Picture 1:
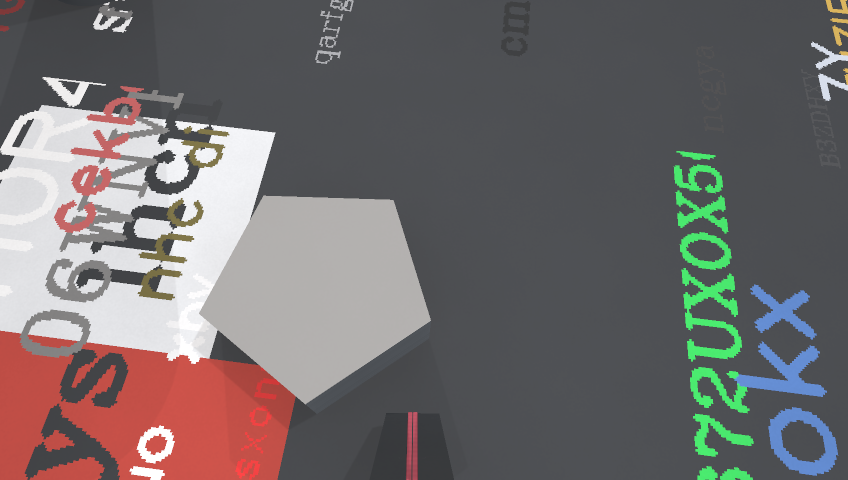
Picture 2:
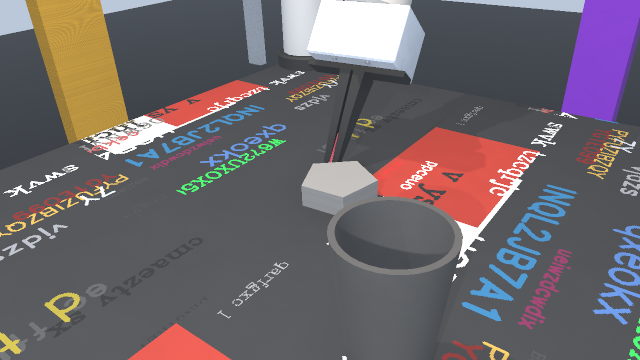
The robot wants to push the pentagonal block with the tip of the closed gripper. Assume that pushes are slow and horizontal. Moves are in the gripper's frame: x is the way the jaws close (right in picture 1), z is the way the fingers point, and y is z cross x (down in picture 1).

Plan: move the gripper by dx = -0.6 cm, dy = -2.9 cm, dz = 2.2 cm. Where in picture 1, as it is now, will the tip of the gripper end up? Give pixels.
(393, 295)

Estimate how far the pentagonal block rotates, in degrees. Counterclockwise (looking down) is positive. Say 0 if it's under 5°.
24
